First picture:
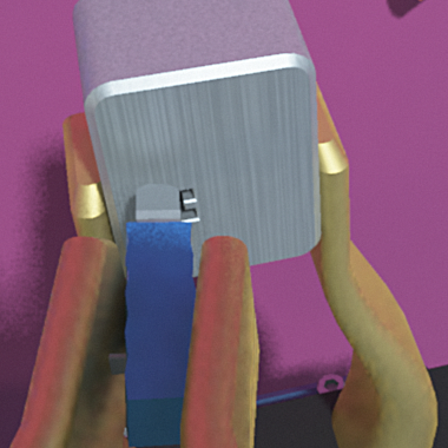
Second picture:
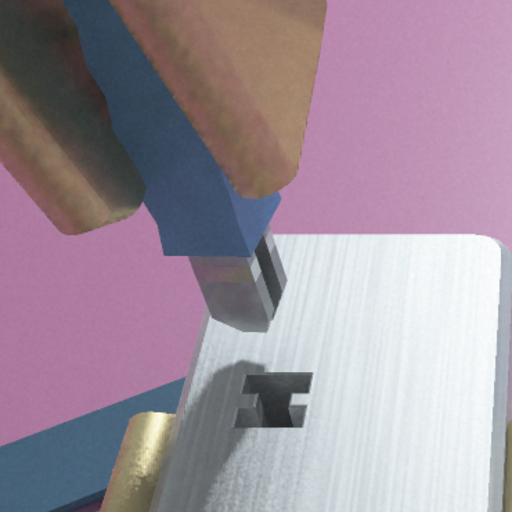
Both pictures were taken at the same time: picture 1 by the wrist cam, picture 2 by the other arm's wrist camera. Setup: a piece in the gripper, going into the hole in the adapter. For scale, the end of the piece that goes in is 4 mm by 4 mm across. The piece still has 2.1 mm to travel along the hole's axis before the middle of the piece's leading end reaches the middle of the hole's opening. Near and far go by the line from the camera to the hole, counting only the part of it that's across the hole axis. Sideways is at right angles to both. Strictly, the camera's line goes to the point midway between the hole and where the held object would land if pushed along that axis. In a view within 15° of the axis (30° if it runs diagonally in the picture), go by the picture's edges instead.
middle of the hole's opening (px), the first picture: (174, 208)
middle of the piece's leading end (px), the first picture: (157, 190)
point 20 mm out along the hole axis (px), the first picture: (205, 361)
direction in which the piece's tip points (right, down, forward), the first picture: [-0.17, -0.61, 0.77]
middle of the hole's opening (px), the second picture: (272, 399)
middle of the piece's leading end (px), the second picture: (259, 323)
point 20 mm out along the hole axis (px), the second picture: (208, 172)
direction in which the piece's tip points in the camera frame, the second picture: [0.10, 0.75, 0.66]
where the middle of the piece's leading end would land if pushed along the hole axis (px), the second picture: (264, 344)
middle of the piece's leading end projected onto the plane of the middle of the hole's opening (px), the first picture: (154, 176)
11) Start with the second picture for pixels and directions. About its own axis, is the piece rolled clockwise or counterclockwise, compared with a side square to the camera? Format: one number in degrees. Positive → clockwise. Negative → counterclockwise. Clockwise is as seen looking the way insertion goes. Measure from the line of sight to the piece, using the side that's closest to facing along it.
32
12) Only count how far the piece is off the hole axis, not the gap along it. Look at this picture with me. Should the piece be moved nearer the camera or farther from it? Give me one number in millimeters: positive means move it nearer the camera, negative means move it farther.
+5.1 mm
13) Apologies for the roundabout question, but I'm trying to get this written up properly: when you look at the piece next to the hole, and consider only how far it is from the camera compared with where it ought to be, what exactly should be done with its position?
Move it closer to the camera
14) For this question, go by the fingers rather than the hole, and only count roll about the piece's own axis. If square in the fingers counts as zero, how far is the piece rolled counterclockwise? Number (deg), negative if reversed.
-7
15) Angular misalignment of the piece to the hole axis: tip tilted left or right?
right
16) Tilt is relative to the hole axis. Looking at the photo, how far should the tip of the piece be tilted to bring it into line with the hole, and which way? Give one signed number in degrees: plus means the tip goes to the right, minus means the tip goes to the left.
-3°
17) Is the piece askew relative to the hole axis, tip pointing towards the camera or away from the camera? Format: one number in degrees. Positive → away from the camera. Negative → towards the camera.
-7
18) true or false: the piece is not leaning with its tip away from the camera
true
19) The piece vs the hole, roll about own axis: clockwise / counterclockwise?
clockwise
